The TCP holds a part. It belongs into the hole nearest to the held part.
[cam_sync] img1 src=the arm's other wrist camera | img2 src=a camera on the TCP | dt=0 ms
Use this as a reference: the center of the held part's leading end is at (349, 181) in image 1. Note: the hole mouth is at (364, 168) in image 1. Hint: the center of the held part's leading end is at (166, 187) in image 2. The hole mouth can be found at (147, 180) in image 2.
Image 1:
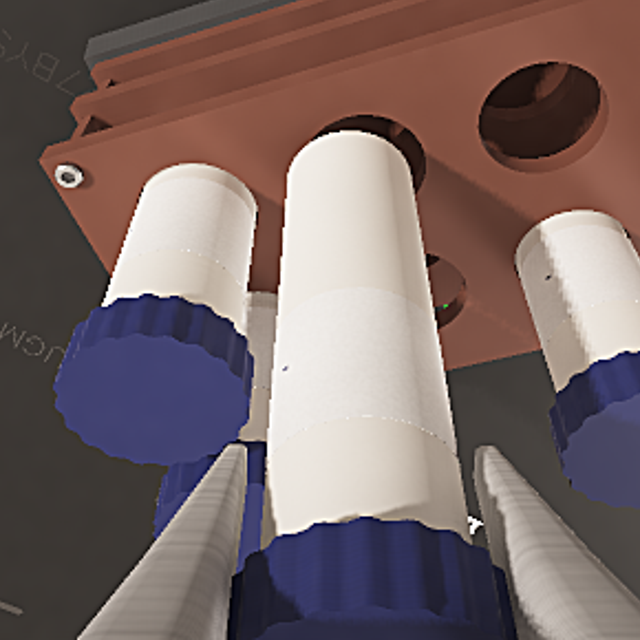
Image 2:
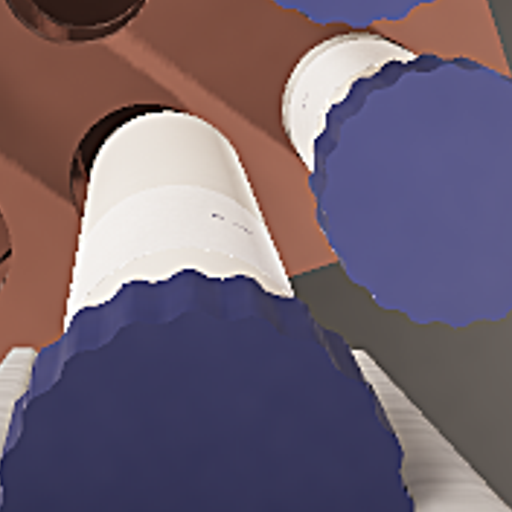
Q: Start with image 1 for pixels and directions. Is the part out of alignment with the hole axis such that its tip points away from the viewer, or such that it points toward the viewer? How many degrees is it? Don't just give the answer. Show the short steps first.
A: If it were straight, the part would be seen about 35° from end-on
It's seen about 36° from end-on
Its back end leans 36 - 35 = 1° away from the viewer, so its tip points toward the viewer
=> toward, 1°
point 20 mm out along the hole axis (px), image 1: (367, 220)
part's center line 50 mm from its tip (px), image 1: (356, 346)
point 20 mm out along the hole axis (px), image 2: (148, 212)
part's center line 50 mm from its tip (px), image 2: (177, 288)
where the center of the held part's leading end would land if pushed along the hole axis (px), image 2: (166, 179)
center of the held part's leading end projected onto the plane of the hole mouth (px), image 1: (348, 169)
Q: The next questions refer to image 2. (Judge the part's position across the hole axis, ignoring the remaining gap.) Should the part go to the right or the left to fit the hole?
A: It should go to the left.
